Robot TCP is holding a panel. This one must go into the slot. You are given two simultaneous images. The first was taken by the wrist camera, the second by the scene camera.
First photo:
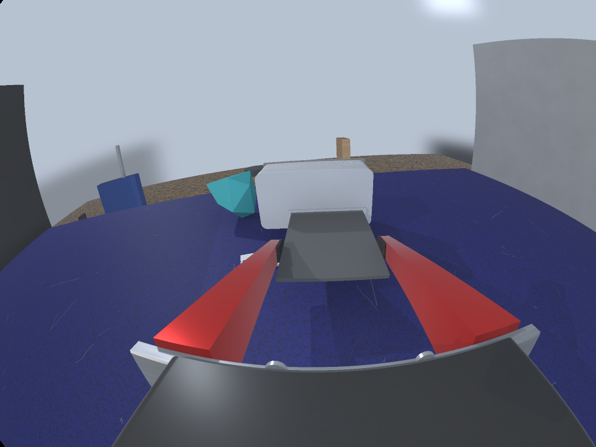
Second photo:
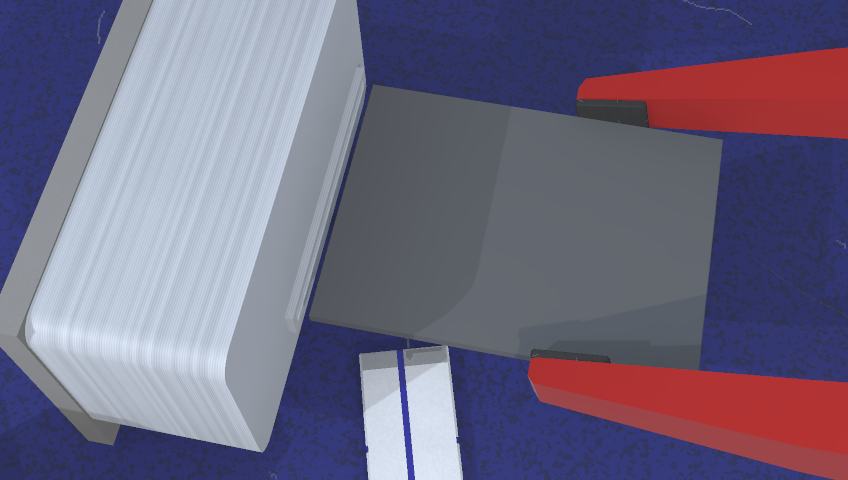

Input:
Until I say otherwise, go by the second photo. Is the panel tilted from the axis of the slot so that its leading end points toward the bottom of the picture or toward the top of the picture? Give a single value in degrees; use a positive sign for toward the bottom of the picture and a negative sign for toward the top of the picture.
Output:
0
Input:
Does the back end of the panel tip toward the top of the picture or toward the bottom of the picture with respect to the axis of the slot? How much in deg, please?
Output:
0°
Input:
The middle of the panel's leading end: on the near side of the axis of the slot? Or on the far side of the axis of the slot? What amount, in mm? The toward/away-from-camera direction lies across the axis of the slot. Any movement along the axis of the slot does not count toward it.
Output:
0.0 mm
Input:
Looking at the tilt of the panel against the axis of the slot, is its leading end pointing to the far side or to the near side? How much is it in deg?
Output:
0°
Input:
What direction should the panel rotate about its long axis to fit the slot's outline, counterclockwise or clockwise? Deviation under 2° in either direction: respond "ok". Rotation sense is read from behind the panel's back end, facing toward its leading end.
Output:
ok
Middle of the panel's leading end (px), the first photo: (327, 214)
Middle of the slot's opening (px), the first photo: (327, 213)
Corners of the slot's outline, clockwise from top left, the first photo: (290, 213), (363, 210), (363, 213), (291, 216)
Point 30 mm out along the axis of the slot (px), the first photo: (328, 228)
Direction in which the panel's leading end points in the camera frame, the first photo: [0.06, -0.44, 0.90]
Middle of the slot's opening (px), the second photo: (332, 194)
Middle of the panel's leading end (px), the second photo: (342, 196)
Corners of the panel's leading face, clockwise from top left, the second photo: (372, 84), (373, 90), (309, 319), (308, 315)
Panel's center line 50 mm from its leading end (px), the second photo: (538, 229)
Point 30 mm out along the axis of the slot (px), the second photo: (448, 214)
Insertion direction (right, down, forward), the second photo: [-0.98, -0.17, 0.12]
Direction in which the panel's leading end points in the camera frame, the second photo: [-0.98, -0.17, 0.12]
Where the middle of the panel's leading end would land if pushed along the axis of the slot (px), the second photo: (332, 194)
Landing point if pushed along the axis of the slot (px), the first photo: (327, 213)
